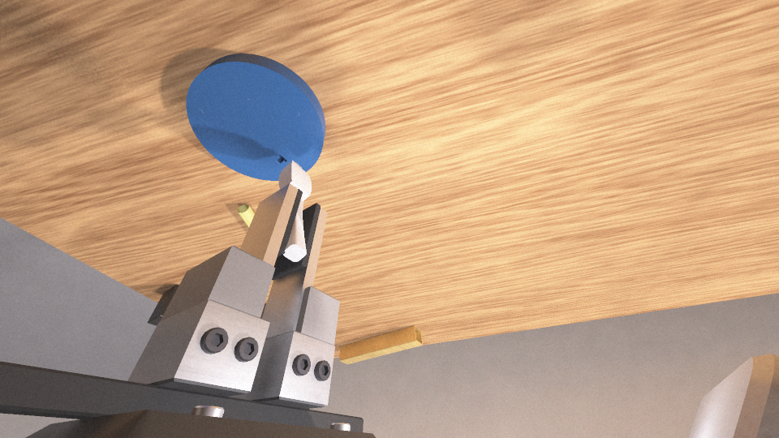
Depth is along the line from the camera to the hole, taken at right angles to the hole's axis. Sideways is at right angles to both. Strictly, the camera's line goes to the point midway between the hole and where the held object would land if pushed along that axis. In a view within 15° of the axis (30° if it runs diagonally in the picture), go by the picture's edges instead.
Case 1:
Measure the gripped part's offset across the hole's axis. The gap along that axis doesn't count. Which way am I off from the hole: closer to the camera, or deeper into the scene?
Closer to the camera.
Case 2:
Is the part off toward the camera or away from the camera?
toward the camera
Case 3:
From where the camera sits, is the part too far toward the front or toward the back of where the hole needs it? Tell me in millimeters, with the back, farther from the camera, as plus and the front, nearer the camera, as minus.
-7.1 mm
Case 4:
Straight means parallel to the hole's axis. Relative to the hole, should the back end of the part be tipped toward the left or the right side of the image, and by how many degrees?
Toward the left side, 5.0 degrees
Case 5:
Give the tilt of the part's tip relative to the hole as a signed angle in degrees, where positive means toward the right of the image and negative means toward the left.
-5.0°
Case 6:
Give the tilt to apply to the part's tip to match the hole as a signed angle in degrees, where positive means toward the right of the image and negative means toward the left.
+5.0°
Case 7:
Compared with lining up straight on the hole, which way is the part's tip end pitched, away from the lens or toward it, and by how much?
Away from the lens, 17.2°
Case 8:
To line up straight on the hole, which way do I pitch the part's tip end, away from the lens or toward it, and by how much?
Toward the lens, 17.2°
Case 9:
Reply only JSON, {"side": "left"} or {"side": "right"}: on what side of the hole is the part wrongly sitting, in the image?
{"side": "right"}
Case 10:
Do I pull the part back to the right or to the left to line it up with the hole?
left
